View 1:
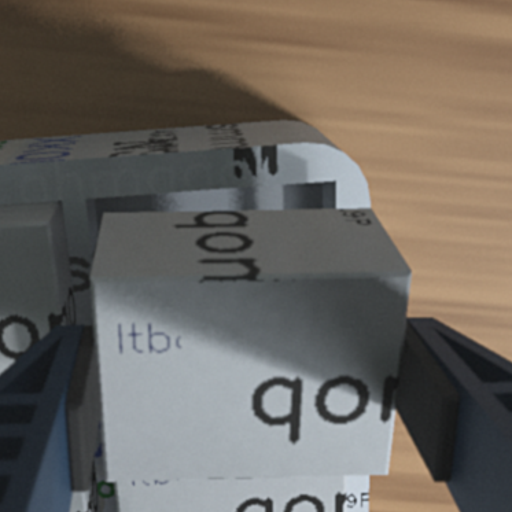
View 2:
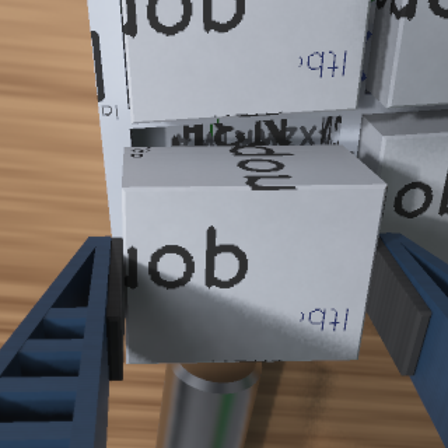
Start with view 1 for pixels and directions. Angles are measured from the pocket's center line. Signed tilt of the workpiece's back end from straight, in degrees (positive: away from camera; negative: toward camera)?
+6°
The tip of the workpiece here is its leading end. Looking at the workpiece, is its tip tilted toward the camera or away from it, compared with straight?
toward
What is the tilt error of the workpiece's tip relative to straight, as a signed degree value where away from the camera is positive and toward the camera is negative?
-6°
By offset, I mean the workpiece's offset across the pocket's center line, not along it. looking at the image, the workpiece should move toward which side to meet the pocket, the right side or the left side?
the left side
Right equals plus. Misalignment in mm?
2.6 mm
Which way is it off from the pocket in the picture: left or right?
Right
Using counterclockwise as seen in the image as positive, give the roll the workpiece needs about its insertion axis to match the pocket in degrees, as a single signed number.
3
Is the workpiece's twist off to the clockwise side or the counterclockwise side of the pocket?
clockwise
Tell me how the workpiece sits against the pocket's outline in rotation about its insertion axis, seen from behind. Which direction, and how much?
Clockwise, 3 degrees
